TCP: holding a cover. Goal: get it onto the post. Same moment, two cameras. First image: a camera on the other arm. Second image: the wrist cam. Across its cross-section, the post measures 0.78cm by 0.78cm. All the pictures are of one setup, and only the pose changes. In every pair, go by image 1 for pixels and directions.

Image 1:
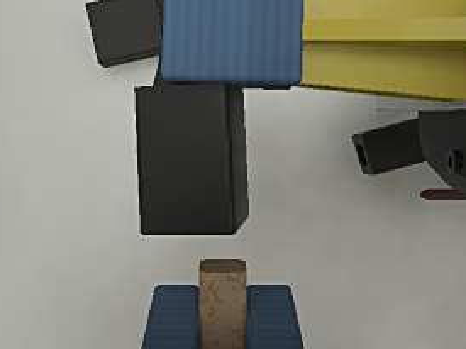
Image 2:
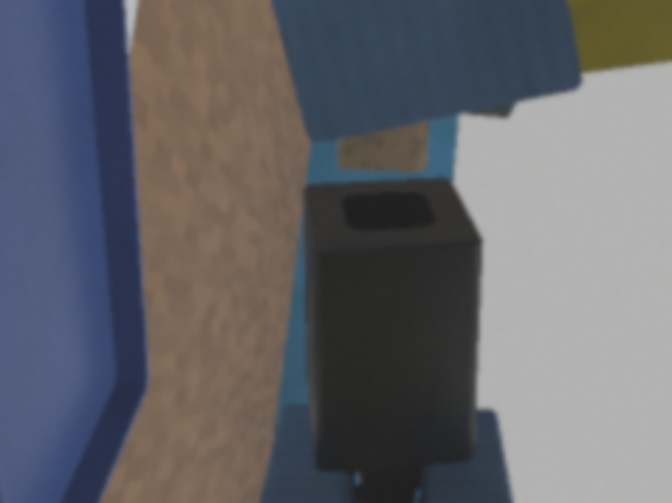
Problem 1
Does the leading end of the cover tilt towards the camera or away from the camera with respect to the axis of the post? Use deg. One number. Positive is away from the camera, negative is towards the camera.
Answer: 0.2
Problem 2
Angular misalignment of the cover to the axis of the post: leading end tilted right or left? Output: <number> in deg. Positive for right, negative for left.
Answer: 2.7
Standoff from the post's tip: 7 mm

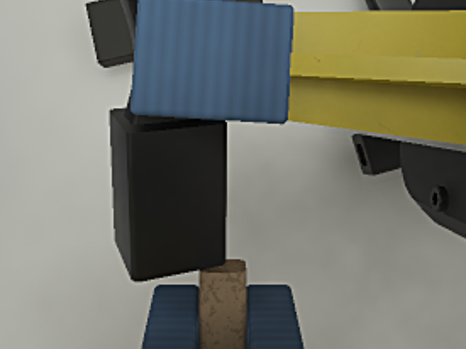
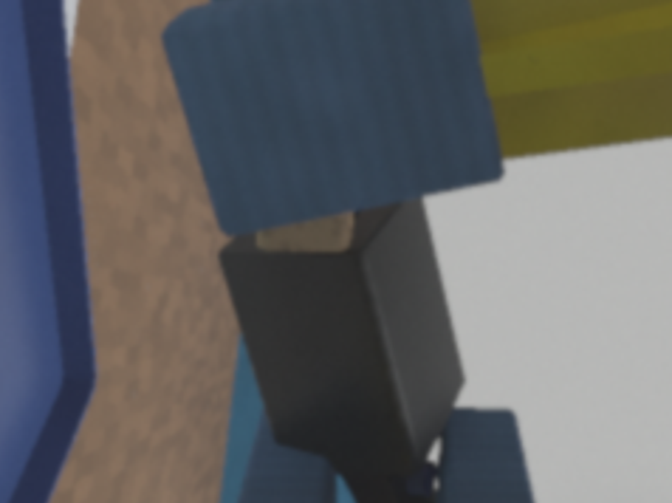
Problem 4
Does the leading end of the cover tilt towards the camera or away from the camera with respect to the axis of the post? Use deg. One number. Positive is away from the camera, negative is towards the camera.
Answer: 14.0
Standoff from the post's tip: 2 mm

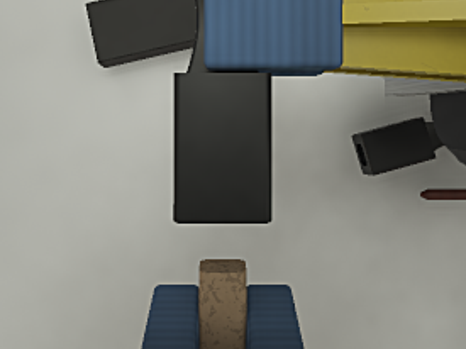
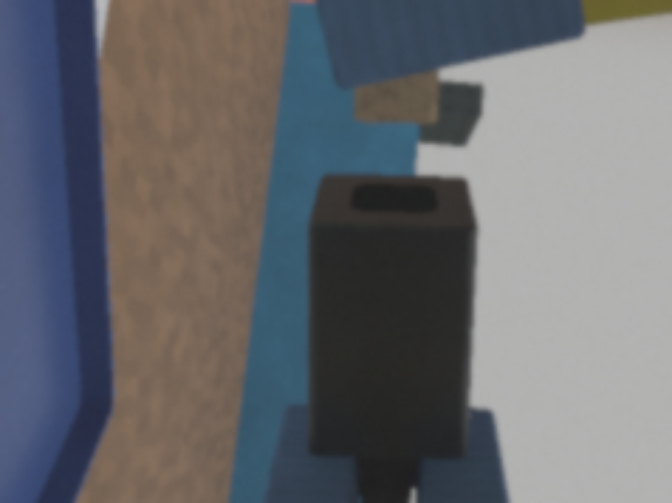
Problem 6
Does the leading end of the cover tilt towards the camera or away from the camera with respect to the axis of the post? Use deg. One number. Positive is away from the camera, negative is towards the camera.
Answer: 0.0
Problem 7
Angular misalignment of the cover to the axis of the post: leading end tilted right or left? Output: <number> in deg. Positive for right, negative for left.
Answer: 0.0
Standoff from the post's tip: 9 mm

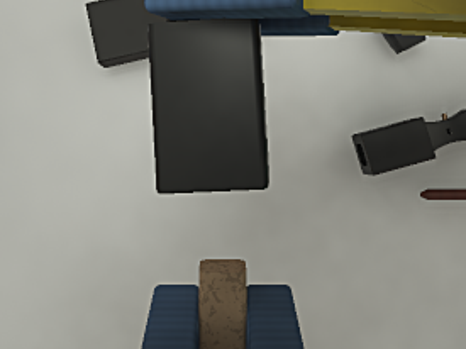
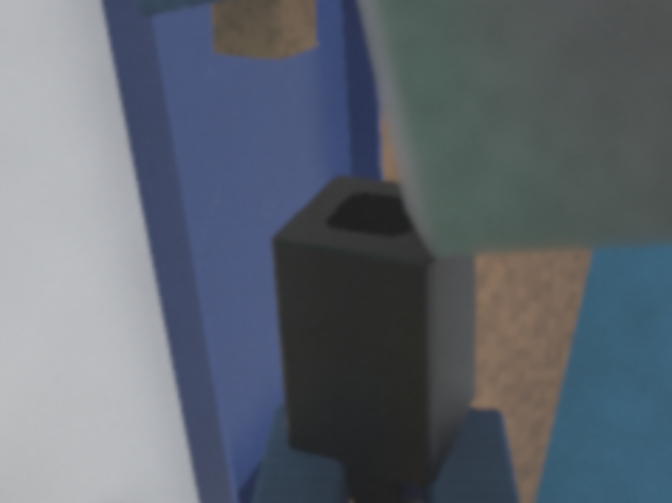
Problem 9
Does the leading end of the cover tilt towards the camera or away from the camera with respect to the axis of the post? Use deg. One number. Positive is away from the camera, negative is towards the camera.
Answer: 0.1
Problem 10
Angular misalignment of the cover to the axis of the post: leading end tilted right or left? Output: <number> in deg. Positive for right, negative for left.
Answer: 3.3
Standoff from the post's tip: 15 mm

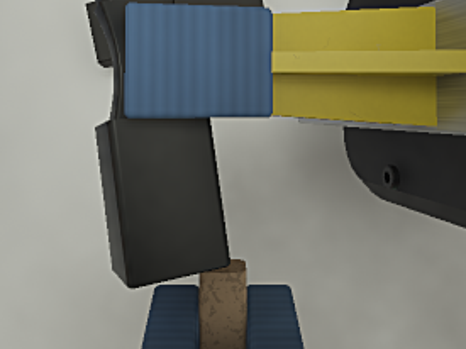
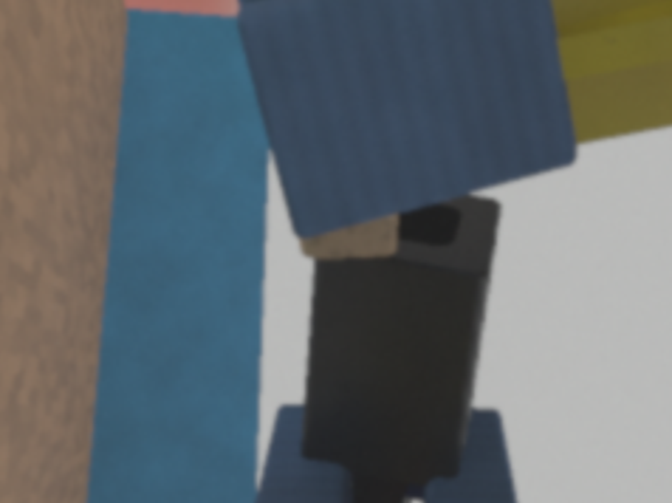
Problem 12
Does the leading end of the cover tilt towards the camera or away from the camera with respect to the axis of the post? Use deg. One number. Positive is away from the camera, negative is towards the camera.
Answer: -3.0
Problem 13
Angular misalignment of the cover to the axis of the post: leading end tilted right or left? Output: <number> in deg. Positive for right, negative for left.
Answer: 8.0
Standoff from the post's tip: 2 mm

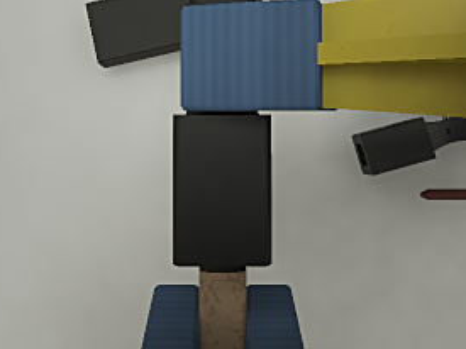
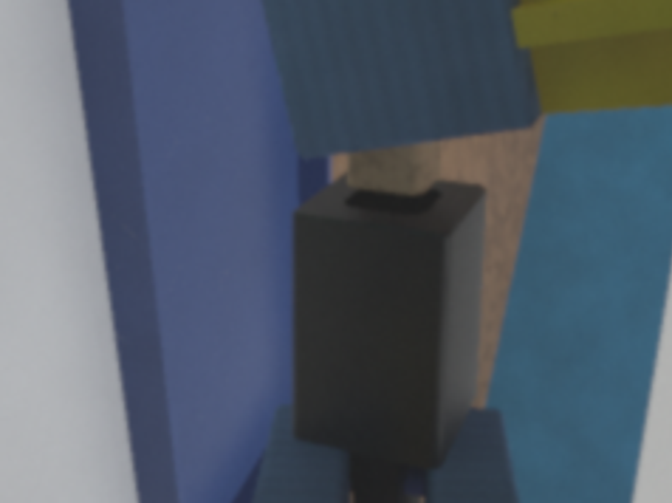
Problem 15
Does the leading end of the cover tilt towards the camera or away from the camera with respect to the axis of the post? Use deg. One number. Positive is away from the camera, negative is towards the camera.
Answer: 0.1
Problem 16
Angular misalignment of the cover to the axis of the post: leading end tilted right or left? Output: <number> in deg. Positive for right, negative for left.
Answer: 0.0
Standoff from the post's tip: 2 mm
